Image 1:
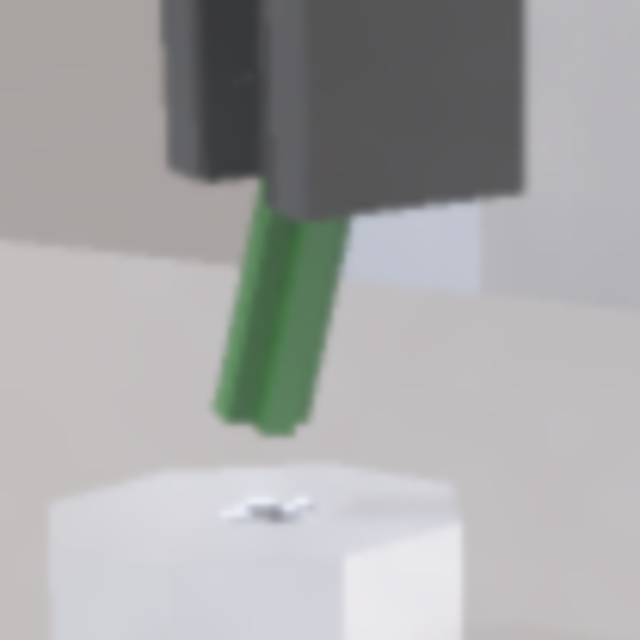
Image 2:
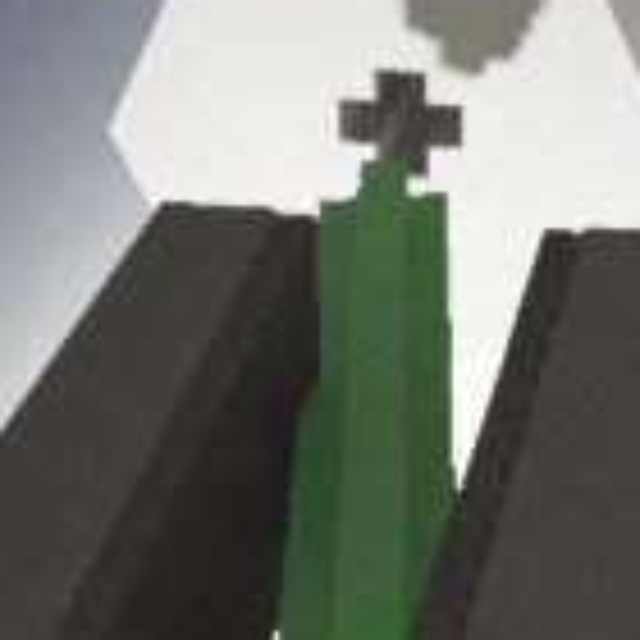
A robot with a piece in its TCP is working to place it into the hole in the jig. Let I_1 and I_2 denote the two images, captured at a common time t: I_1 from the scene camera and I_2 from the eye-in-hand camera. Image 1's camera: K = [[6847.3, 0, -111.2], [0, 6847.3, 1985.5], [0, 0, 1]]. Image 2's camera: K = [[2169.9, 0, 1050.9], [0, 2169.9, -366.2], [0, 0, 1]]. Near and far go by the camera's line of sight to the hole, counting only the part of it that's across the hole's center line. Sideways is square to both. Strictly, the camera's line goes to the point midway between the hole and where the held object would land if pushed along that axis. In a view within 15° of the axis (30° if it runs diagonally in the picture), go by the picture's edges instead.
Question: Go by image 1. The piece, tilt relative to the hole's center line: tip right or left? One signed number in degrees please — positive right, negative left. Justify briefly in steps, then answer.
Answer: Tip at [260, 417]
10 mm back along its center line: [280, 320]
If it were straight, that would be at [257, 314]
The difference has a component of 23.3 px right
At about 10.37 px/mm, that's 23.3 / 10.37 = 2.2 mm
Its rear end leans asin(2.2 / 10) = 13° that way, so its tip points left
Answer: -13
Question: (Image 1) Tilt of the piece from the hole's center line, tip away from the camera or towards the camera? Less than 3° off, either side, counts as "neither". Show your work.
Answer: If it were straight, the piece would be seen about 78° from end-on
It's seen about 69° from end-on
Its rear end leans 78 - 69 = 9° towards the camera, so its tip points away from the camera
Answer: Away
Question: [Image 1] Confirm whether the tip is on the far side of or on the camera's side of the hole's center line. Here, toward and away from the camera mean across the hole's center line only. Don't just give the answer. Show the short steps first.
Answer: Image 1: tip at [260, 417], hole at [273, 511]
Image 2: tip at [383, 217], hole at [401, 124]
Let g be the gap along the axis, d the offset away from image 1's camera, and s the offset to the right in image 1
s ≈ -1.0 mm
In image 1 it looks 9.0 mm out along the axis: 0.97 g + 0.23 d = 9.0
In image 2 it looks 1.6 mm across the axis (right is positive): -1.0 d + 0.03 s = 1.6
Solving: g = 9.7 mm, d = -1.6 mm
Answer: Camera's side
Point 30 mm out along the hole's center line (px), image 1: [264, 201]
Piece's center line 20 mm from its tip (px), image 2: [379, 360]
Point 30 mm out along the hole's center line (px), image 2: [280, 383]
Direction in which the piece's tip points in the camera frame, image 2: [-0.28, -0.21, 0.94]
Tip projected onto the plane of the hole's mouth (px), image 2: [416, 143]
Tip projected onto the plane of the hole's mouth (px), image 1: [263, 516]
